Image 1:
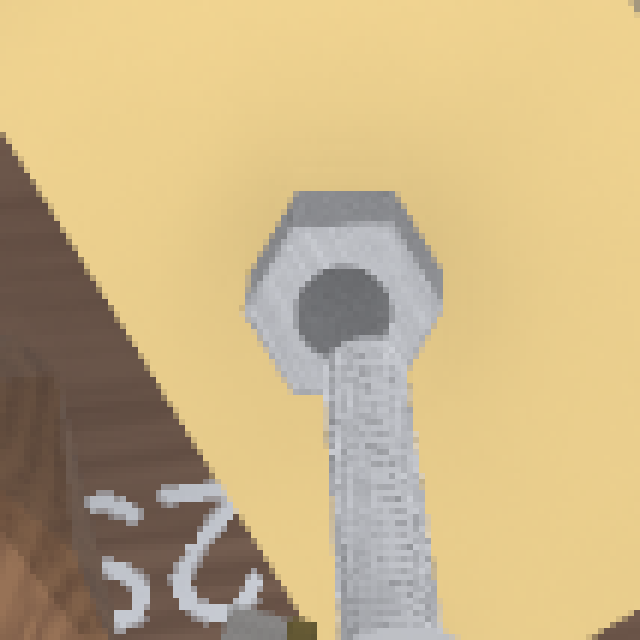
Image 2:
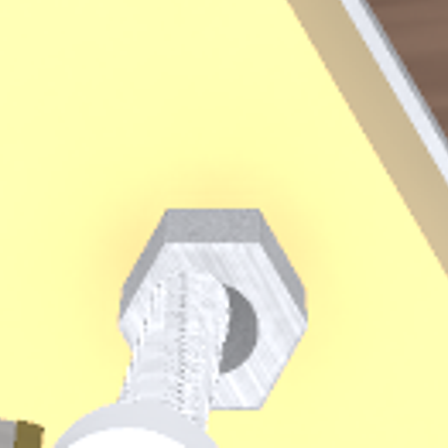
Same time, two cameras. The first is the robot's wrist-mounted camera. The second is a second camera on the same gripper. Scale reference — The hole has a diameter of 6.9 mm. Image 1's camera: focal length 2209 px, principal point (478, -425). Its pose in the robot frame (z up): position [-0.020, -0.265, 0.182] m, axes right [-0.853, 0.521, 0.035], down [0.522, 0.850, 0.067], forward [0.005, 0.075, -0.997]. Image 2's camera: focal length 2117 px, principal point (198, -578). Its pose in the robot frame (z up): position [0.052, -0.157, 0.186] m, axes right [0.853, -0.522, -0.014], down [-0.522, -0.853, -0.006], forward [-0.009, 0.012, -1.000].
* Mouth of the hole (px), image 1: (343, 312)
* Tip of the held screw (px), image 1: (364, 373)
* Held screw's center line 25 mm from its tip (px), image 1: (386, 593)
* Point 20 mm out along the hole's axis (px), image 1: (334, 441)
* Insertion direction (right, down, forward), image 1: [-0.04, -0.07, 1.00]
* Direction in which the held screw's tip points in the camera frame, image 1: [-0.10, -0.16, 0.98]
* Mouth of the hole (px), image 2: (212, 328)
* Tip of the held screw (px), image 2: (190, 306)
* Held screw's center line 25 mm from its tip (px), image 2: (156, 433)
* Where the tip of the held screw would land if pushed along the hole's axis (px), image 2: (191, 288)
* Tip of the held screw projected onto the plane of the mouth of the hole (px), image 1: (365, 353)

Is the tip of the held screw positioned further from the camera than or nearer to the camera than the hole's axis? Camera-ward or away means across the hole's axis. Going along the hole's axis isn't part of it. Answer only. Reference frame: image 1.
Further

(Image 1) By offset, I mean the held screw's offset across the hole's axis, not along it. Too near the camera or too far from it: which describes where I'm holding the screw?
Too far from it.

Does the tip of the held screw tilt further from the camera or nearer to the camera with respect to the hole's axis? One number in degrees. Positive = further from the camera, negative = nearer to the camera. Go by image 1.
-5

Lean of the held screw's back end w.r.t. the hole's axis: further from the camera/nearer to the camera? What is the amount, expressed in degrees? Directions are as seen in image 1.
Further, 5°

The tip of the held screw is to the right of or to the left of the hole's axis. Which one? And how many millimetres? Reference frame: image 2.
Left, 1.7 mm

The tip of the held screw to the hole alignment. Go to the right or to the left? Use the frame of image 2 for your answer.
Right

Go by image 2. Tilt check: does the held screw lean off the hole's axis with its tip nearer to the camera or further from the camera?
Further

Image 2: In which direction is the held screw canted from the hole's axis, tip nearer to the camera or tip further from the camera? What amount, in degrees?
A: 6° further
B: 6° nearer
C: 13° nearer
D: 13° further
A
